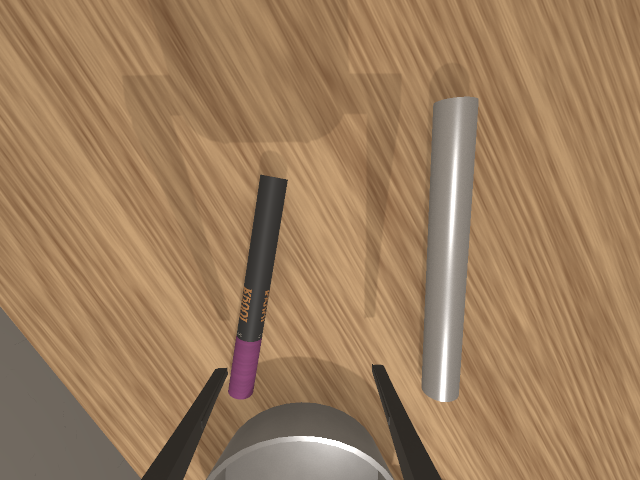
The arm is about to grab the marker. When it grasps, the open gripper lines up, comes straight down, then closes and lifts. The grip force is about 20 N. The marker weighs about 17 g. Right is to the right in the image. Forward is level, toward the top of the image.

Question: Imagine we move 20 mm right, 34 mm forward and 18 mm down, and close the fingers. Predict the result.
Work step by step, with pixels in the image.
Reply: Open fingertips: (265, 303) and (400, 301)
Their height above the table: 9 mm
Way in: a finger hits the marker at (255, 305).
Answer: A finger hits the marker on the way in.

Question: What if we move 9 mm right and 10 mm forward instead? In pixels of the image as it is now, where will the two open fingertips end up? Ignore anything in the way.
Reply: (242, 354) and (387, 351)
